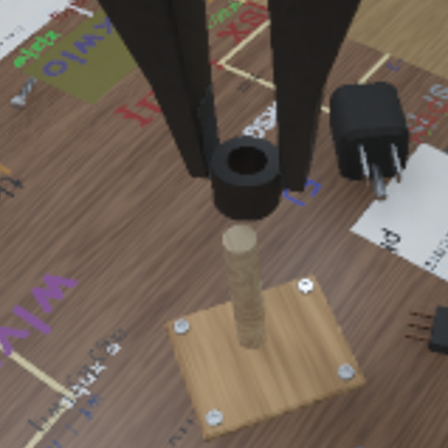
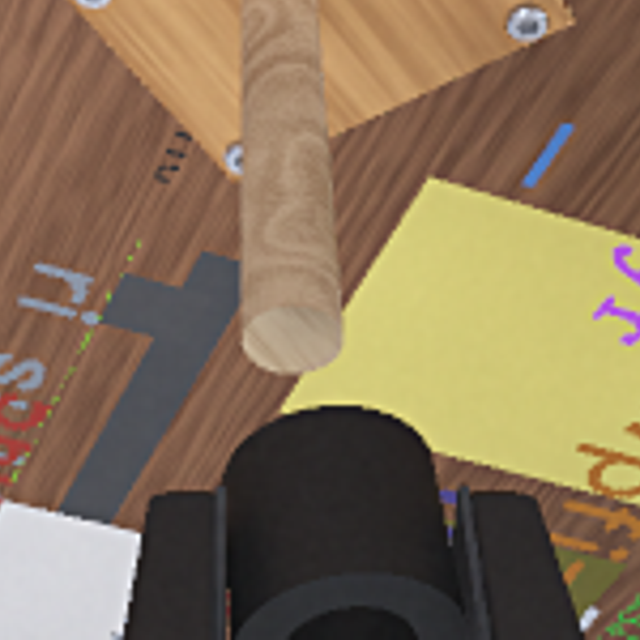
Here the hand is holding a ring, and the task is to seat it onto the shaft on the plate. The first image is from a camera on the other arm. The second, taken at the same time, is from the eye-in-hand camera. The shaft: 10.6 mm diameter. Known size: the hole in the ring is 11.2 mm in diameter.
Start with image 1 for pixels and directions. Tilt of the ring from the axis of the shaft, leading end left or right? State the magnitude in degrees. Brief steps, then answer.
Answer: Leading end at x=246, y=196
10 mm back along its center line: x=246, y=172
If it were straight, that would be at x=244, y=172
The difference has a component of 2.7 px right
At about 3.62 px/mm, that's 2.7 / 3.62 = 0.7 mm
Its back end leans asin(0.7 / 10) = 4° that way, so its leading end points left
=> left, 4°
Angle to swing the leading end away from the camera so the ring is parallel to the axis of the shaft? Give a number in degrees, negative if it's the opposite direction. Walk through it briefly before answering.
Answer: If it were straight, the ring would be seen about 41° from end-on
It's seen about 42° from end-on
Its back end leans 42 - 41 = 1° away from the camera, so its leading end points toward the camera
=> 1
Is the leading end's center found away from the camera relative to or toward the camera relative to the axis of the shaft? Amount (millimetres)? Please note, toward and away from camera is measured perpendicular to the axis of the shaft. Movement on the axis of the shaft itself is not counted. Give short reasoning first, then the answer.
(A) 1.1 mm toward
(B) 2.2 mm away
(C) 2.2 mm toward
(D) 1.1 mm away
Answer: Image 1: leading end at x=246, y=196, shaft at x=239, y=238
Image 2: leading end at x=327, y=475, shaft at x=293, y=340
Let g be the gap along the axis, d the offset away from image 1's camera, and s the offset to the right in image 1
s ≈ 3.5 mm
In image 1 it looks 11.8 mm out along the axis: 0.62 g + 0.78 d - 0.01 s = 11.8
In image 2 it looks 11.1 mm out along the axis: 0.8 g - 0.57 d - 0.18 s = 11.1
Solving: g = 16.3 mm, d = 2.2 mm
=> B
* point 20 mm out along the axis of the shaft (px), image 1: x=234, y=194
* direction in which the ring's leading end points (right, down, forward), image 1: [-0.06, 0.52, 0.85]
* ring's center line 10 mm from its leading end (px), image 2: x=342, y=588
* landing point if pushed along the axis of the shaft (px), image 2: x=318, y=319
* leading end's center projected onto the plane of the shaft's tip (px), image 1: x=250, y=231
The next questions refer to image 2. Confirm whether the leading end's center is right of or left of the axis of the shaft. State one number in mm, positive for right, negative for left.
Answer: 2.7
